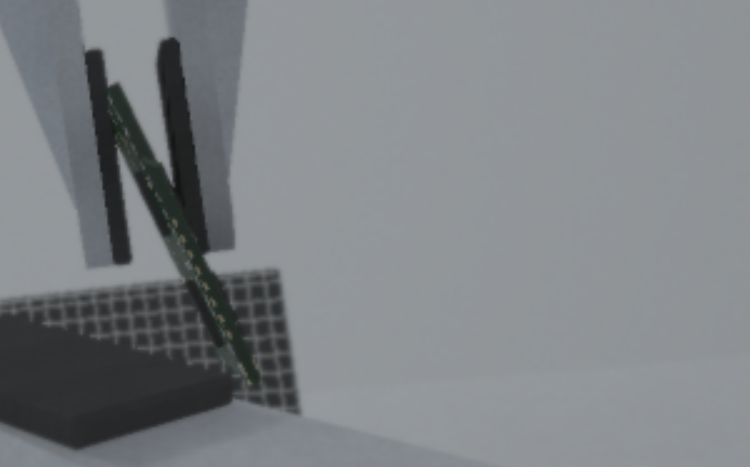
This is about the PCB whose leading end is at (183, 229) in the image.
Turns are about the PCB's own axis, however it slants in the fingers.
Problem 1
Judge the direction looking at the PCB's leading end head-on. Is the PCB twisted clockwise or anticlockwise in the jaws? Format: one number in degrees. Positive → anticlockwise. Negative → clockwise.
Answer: 17
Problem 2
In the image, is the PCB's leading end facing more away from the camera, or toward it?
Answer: toward
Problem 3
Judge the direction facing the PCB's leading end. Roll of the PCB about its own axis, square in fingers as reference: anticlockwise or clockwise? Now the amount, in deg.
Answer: anticlockwise, 17 deg
